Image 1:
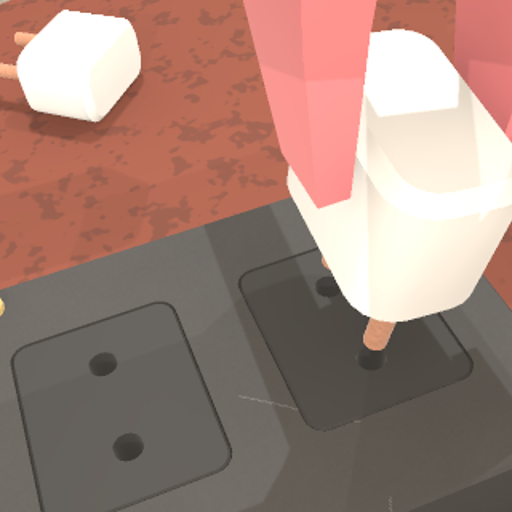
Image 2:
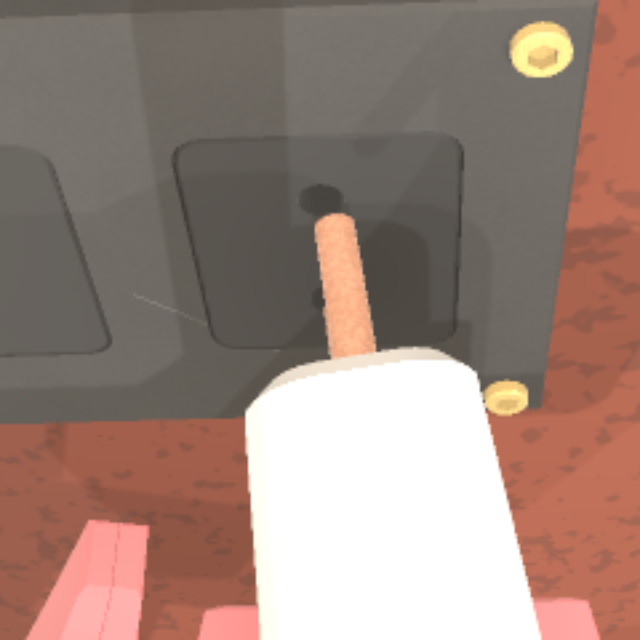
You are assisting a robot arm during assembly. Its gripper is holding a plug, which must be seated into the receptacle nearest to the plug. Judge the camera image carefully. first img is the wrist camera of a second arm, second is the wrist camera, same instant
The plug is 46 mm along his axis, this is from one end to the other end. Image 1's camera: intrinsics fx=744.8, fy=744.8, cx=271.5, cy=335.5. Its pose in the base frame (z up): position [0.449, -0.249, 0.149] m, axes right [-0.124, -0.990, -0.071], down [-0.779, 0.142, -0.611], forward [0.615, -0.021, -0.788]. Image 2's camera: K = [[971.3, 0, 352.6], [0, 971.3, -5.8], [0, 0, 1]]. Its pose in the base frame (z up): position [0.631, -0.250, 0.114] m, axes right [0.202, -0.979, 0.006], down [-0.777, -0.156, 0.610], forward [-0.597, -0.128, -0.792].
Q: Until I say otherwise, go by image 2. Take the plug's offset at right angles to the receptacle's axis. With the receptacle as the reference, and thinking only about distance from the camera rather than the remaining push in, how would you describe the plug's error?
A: Closer to the camera than the target
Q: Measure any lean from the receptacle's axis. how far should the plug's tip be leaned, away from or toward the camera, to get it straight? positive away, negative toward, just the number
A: +7.2°
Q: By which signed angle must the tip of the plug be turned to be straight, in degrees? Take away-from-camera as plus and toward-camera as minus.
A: +7.2°
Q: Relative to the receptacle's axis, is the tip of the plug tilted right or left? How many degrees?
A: Left, 8.4°
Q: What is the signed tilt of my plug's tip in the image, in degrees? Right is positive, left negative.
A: -8.4°
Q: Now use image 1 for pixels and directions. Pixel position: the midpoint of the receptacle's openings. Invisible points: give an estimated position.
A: (349, 320)
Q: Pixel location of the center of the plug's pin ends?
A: (352, 301)
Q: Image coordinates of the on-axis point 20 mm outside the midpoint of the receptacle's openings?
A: (350, 246)
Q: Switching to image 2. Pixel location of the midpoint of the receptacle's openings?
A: (326, 252)
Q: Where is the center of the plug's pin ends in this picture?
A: (337, 264)
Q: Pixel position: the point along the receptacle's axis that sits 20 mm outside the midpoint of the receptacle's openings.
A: (323, 408)
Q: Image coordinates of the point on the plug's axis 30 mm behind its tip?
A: (380, 543)
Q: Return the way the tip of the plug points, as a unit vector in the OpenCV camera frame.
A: [-0.15, -0.70, 0.70]
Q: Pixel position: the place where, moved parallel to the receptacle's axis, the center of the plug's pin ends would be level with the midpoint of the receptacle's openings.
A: (337, 242)
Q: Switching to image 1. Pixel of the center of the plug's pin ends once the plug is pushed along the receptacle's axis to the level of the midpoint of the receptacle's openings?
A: (352, 311)
